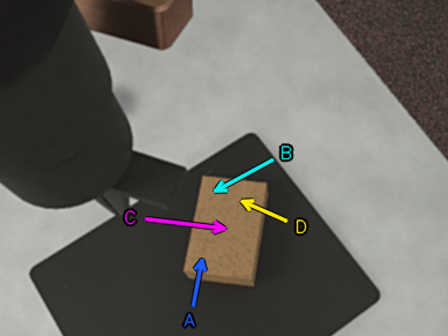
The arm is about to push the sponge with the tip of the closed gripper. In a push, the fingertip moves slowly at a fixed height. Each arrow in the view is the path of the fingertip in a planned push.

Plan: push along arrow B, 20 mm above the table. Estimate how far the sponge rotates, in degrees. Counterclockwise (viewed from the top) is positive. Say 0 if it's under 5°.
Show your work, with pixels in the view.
The push goes from (272, 160) to (215, 190).
In the view, it goes mostly left.
The center of mass is at (228, 230).
The push's line passes above the center of mass.
Pushing left, above the center of mass, turns it counterclockwise.
Answer: 15
